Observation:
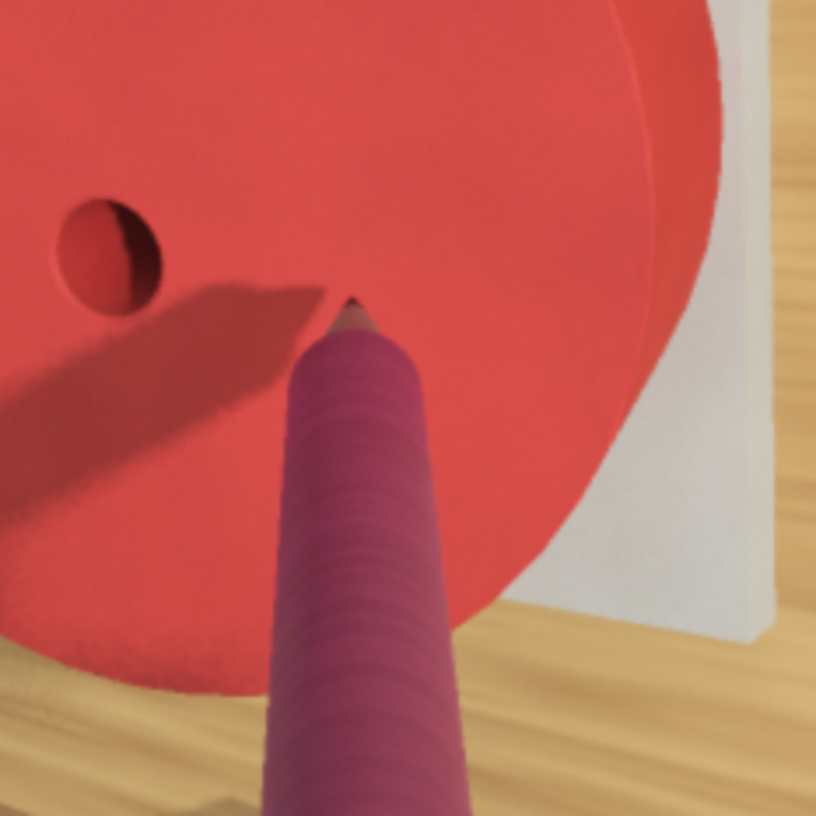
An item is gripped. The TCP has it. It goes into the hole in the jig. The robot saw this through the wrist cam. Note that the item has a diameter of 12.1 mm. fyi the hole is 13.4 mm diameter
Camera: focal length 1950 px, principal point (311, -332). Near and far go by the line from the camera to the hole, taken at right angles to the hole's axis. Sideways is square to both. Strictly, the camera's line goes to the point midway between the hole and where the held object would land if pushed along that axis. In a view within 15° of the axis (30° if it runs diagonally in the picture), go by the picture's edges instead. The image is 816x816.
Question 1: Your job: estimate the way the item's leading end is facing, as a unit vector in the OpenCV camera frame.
[0.01, -0.01, 1.00]
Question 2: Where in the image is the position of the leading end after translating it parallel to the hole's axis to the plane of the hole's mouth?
(380, 274)
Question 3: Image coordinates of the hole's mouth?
(105, 260)
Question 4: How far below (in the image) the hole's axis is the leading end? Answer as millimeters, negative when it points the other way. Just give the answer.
+20
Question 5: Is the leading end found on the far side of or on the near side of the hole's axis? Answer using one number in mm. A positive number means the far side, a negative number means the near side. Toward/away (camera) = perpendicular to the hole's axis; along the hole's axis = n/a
-26
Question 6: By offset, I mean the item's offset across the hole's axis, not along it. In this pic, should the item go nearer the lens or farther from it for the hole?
Farther
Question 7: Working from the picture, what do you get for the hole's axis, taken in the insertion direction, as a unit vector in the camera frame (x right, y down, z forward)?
[0.38, -0.05, 0.92]
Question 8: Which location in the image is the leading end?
(352, 302)
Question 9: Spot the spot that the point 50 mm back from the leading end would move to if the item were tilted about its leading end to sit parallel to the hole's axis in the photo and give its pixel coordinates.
(122, 529)
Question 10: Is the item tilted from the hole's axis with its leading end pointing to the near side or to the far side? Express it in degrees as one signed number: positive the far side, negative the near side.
+18
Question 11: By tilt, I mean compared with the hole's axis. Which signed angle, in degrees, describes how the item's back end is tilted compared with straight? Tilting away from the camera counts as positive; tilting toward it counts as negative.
-18°
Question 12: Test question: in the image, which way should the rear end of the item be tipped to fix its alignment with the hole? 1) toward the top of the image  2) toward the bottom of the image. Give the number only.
1
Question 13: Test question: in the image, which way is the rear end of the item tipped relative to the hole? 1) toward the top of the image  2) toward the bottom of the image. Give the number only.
2
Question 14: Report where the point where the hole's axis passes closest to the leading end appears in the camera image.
(69, 285)
